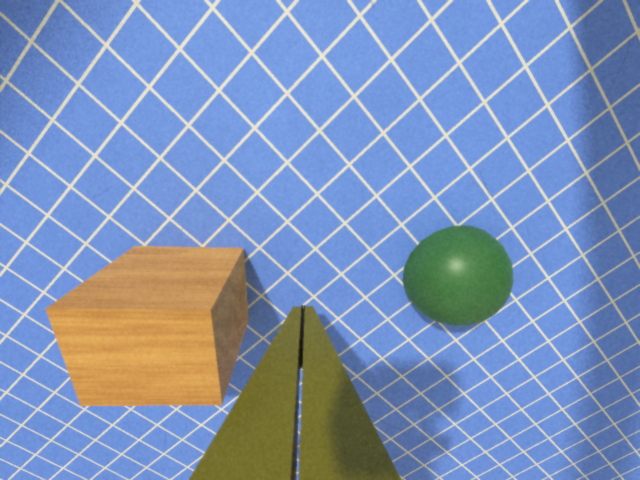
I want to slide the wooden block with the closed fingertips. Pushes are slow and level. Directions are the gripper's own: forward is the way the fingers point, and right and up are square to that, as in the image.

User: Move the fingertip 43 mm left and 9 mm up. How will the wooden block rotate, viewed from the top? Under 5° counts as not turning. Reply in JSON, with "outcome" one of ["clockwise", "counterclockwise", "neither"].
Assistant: {"outcome": "neither"}

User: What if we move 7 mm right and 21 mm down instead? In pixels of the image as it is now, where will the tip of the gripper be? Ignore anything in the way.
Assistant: (315, 342)

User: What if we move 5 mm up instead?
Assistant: (303, 305)

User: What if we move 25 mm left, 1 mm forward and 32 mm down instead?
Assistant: (262, 355)
